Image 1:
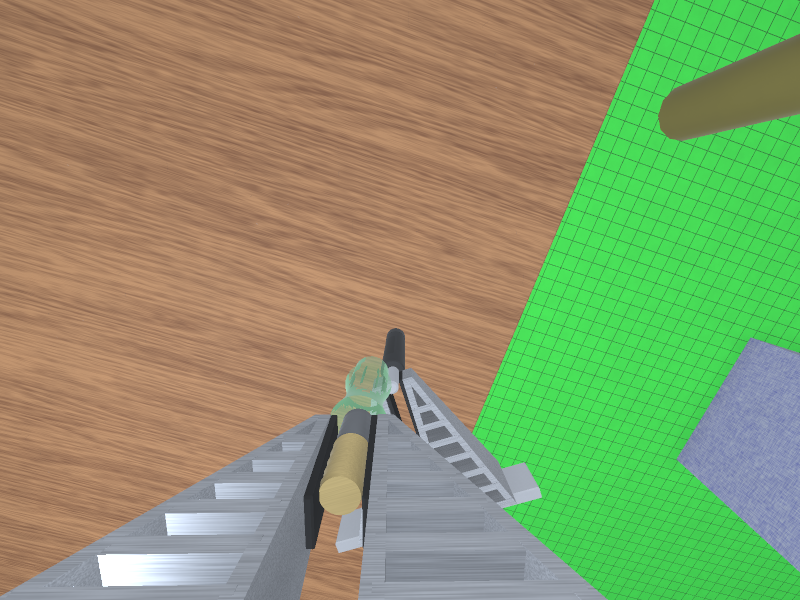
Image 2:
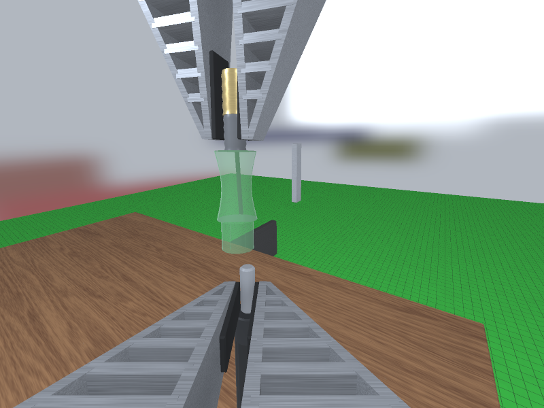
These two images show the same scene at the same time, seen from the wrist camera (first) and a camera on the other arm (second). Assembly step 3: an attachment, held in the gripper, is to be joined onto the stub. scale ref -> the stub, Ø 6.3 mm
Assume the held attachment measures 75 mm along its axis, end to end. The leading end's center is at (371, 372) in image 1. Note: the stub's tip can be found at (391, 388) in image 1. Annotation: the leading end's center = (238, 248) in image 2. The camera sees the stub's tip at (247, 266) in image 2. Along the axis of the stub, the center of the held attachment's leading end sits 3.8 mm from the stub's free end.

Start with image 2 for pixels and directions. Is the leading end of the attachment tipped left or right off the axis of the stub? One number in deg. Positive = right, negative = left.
0
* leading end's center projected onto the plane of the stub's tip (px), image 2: (238, 256)
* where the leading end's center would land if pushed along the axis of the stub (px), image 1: (372, 369)
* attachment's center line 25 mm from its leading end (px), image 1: (365, 397)
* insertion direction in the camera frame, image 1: [0.01, -0.15, 0.99]
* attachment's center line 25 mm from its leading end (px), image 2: (236, 194)
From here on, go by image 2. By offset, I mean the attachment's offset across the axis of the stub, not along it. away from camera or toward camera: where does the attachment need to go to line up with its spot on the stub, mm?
toward camera, 11.4 mm
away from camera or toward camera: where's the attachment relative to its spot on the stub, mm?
away from camera, 11.4 mm
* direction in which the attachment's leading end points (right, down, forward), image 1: [0.01, -0.15, 0.99]
